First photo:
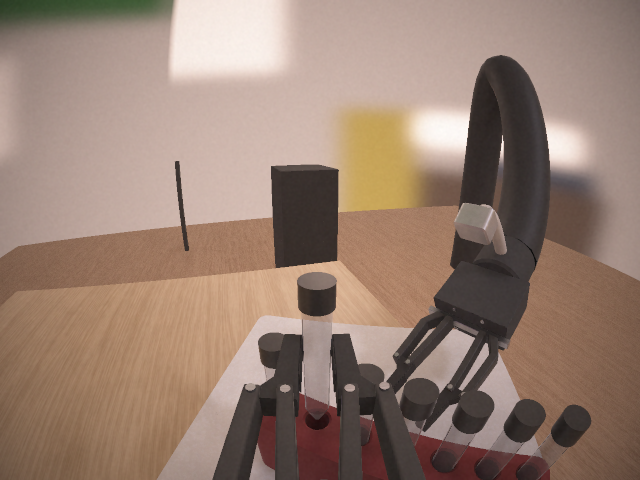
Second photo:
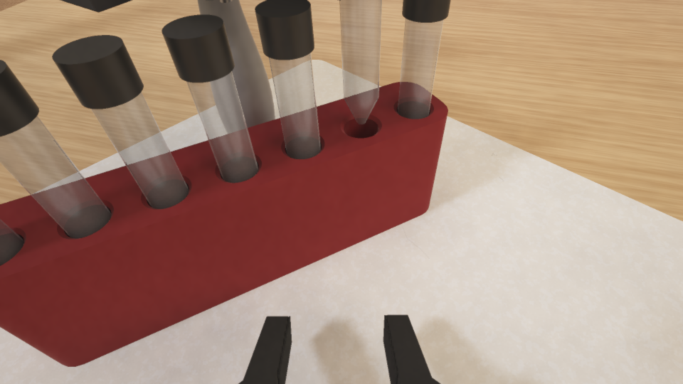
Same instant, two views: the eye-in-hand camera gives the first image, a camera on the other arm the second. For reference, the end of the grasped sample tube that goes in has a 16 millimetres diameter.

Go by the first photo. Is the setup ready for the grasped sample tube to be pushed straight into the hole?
Yes. It's lined up and straight, so push it straight in.
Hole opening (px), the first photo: (317, 419)
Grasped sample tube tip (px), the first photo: (317, 417)
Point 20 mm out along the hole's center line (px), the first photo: (317, 402)
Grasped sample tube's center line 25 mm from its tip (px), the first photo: (317, 395)
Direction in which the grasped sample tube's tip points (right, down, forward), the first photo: [0.00, 0.94, 0.33]
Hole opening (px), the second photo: (361, 125)
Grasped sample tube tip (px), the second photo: (361, 122)
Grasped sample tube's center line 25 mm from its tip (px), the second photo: (361, 74)
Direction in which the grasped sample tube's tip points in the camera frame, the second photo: [0.04, 0.69, 0.72]
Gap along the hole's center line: 1.9 mm
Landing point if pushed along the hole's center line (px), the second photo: (361, 125)
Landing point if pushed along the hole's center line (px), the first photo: (317, 418)

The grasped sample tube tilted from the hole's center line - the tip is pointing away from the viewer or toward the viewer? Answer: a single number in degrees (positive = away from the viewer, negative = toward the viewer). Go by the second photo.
0.1
